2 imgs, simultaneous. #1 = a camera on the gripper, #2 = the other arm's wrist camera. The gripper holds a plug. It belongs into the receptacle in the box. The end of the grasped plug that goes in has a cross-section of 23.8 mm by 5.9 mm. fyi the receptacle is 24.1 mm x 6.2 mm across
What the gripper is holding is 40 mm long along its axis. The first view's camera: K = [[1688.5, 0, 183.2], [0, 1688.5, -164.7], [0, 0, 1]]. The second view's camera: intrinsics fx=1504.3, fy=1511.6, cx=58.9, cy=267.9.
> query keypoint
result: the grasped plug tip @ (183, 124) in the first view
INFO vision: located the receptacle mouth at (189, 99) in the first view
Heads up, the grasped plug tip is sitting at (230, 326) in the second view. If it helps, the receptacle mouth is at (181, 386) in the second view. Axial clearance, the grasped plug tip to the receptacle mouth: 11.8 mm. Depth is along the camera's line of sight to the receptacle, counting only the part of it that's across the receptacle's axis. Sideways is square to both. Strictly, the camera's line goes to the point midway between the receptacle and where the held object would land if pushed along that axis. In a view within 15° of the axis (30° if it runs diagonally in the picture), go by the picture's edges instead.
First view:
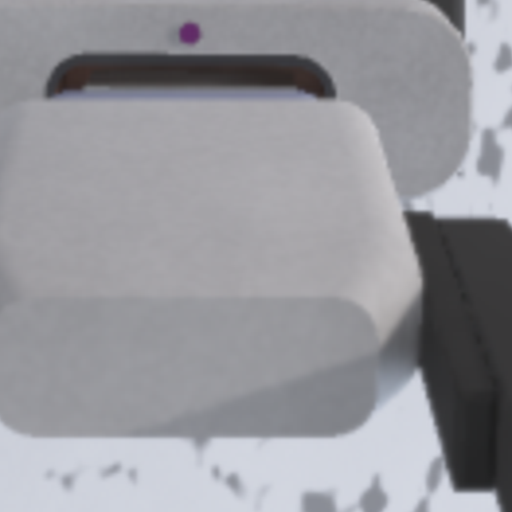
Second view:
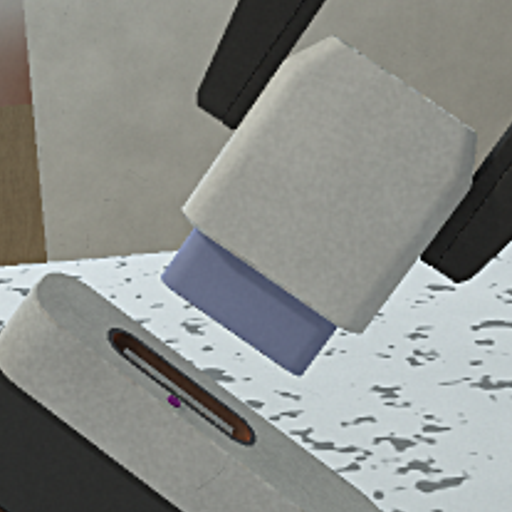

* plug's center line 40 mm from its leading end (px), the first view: (183, 366)
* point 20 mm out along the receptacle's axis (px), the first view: (180, 147)
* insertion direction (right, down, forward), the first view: [0.04, -0.03, 1.00]
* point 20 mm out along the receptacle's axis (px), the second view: (265, 281)
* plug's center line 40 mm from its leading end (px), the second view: (403, 84)
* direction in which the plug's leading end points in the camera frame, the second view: [-0.54, 0.80, 0.25]
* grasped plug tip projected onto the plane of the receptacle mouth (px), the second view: (182, 387)
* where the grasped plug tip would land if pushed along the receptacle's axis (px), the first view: (188, 98)
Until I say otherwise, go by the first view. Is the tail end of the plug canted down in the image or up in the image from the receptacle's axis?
down
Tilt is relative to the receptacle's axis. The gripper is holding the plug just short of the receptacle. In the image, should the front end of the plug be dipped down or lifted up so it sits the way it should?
down
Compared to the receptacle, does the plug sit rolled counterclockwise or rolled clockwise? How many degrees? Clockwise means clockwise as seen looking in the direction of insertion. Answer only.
0 deg
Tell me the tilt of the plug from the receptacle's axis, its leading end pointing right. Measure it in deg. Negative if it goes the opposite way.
-2
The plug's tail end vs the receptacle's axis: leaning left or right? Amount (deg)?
right, 2 deg
